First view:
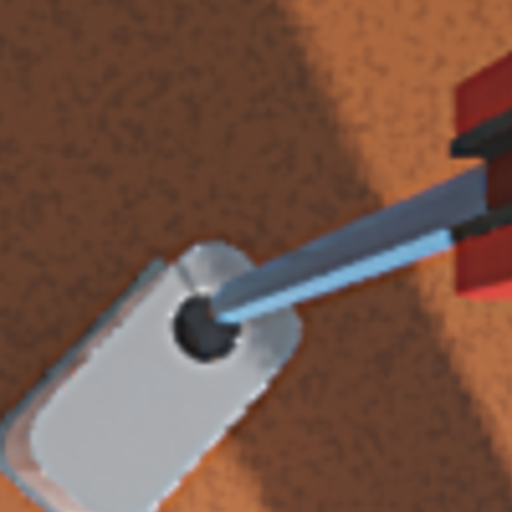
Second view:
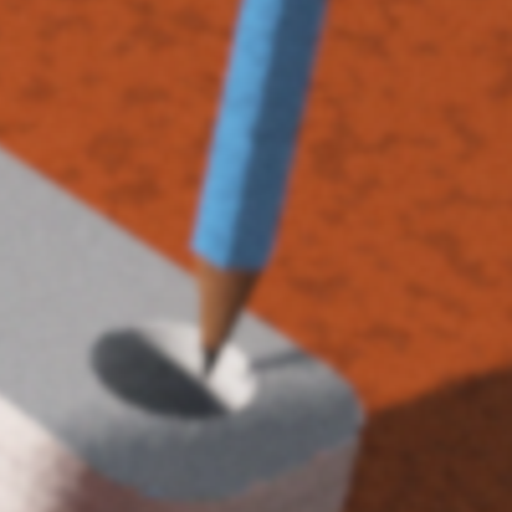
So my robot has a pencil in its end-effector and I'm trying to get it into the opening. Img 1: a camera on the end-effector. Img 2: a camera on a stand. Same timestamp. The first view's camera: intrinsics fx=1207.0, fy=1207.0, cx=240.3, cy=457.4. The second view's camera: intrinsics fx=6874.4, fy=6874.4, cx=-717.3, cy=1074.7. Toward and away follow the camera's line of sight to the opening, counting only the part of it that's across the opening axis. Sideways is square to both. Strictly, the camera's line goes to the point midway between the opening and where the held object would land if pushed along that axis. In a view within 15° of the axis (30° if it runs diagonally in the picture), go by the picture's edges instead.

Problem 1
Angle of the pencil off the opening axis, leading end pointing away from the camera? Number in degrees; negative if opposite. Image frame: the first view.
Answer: -1

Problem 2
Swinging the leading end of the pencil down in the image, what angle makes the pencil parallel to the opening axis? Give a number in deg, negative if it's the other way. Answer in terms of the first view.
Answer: 2

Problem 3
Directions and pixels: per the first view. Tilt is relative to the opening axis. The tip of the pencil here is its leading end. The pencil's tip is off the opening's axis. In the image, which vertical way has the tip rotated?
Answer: Up

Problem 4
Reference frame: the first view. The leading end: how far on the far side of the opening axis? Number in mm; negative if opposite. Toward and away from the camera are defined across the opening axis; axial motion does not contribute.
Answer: 1.8

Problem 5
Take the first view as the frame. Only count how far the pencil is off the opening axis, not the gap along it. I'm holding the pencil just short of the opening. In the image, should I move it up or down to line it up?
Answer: down

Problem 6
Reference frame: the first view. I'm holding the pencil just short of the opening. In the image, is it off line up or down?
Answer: up
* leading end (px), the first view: (207, 311)
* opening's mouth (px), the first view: (206, 326)
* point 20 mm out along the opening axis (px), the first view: (230, 314)
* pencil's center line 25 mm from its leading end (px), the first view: (242, 297)
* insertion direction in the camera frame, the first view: [-0.28, 0.02, 0.96]
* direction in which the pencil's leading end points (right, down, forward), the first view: [-0.31, 0.00, 0.95]
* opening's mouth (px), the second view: (172, 370)
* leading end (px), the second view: (206, 375)
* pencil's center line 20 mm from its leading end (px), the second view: (242, 206)
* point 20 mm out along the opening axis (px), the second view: (211, 198)
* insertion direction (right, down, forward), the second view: [-0.11, 0.76, 0.64]
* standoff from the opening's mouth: 0.2 mm
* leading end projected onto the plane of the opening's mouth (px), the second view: (206, 376)
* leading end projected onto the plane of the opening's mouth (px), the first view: (207, 311)
